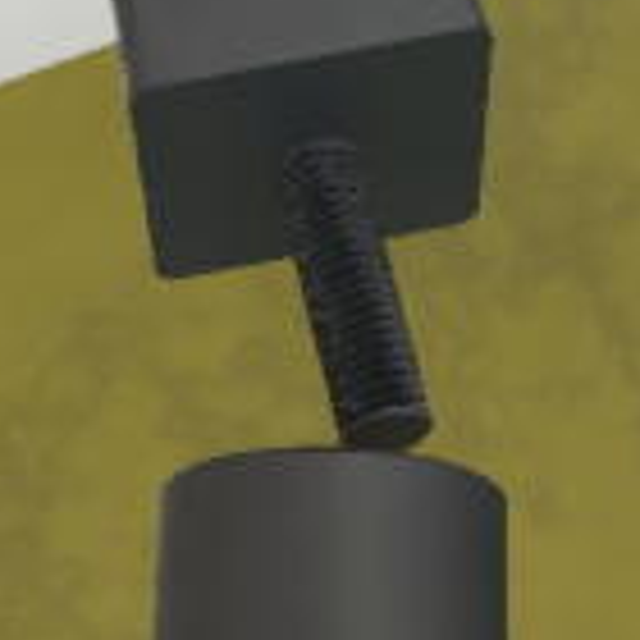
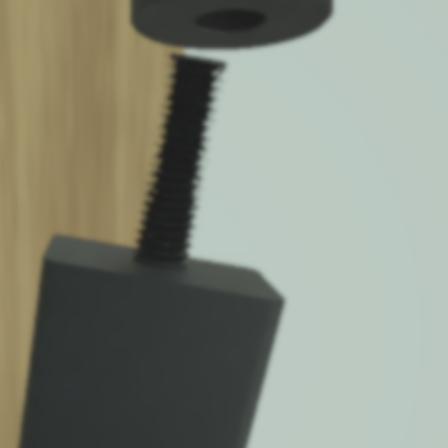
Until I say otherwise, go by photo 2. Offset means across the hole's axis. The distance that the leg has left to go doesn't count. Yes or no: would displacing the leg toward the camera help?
No

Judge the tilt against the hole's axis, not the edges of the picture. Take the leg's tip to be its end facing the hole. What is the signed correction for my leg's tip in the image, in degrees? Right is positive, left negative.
-11°

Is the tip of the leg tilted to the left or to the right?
The tip is tilted to the right.

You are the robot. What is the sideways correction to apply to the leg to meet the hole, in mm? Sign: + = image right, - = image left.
+3.1 mm

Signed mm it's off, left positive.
3.1 mm

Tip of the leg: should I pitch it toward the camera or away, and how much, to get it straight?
Away, 13°

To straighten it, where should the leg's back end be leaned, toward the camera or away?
It should be leaned toward the camera.
